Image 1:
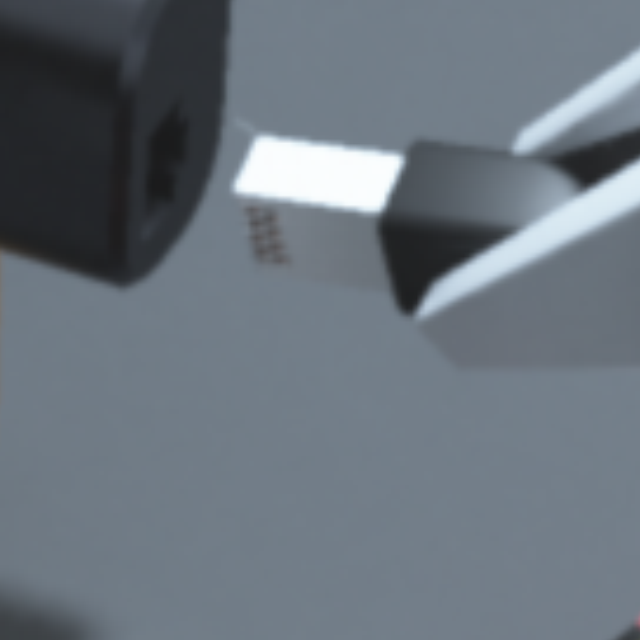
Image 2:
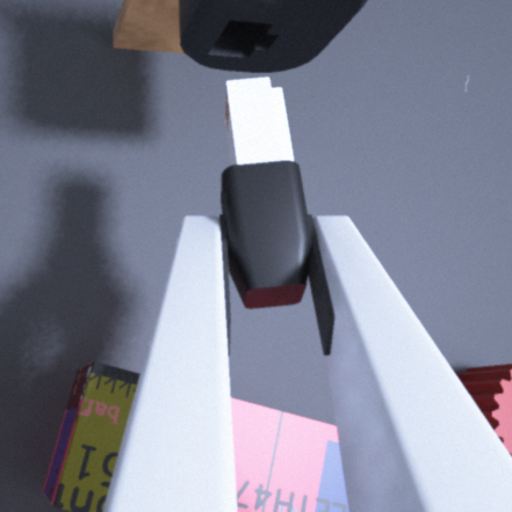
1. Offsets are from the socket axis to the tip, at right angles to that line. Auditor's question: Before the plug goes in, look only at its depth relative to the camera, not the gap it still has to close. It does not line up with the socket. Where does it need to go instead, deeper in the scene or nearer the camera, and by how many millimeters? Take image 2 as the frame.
Nearer the camera, 2 mm

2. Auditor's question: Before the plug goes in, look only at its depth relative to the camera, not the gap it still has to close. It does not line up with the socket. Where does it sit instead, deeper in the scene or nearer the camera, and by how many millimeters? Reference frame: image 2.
Deeper in the scene, 2 mm

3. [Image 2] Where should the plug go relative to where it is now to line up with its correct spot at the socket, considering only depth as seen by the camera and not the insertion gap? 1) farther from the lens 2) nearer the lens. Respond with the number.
2

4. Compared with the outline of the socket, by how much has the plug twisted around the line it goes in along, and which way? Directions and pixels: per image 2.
Anticlockwise, 15°.

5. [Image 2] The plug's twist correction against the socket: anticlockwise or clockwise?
The twist correction is clockwise.

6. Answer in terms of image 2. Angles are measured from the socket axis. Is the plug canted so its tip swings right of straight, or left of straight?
Left

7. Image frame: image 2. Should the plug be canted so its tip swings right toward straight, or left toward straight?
Right

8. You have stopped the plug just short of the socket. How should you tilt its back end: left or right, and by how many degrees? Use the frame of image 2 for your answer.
Left, 4°

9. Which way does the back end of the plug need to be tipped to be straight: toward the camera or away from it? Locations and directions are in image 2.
The back end needs to be tipped away from the camera.

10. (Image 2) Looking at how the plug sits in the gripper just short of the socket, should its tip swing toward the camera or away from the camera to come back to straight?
Its tip should swing 9° toward the camera.
